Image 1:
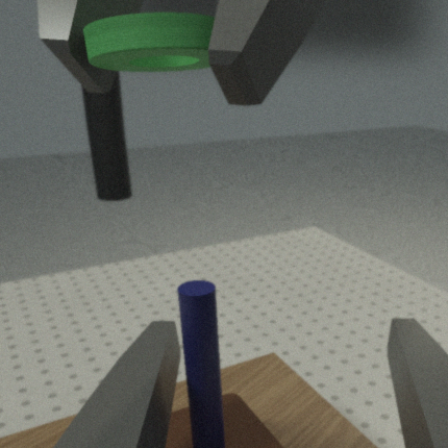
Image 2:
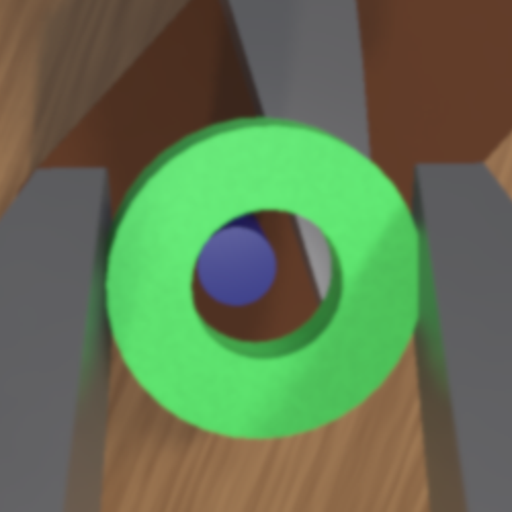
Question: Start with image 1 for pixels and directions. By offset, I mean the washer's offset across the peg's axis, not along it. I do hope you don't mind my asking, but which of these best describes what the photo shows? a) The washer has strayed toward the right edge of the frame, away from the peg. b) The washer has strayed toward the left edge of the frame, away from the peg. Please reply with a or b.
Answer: b

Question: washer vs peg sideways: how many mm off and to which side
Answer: 2.9 mm, left

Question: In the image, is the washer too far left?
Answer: Yes

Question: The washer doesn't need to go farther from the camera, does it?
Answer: Yes, it does.

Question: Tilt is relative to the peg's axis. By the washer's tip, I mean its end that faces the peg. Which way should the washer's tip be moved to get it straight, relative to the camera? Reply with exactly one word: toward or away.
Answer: away

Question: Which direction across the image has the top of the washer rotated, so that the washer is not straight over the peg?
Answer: Left
